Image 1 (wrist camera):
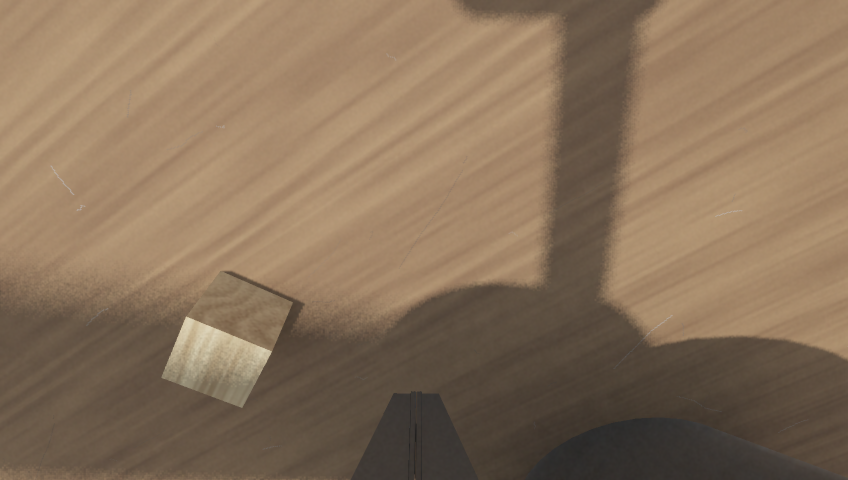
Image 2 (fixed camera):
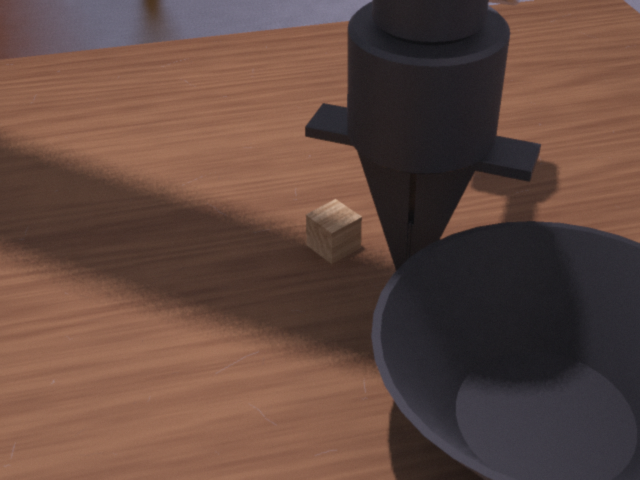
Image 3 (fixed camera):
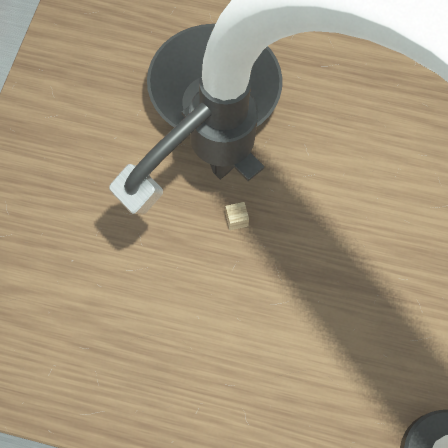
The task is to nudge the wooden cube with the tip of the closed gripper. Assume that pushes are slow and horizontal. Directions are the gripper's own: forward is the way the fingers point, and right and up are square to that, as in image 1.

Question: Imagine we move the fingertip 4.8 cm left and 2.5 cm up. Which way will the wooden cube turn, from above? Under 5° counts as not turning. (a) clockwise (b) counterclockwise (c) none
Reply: b

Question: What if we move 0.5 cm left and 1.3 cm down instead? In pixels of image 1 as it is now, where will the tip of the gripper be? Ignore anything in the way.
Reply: (397, 440)

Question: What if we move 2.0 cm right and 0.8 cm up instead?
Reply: (492, 386)

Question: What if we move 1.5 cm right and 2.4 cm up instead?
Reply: (476, 337)

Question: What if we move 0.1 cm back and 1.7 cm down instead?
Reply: (415, 454)
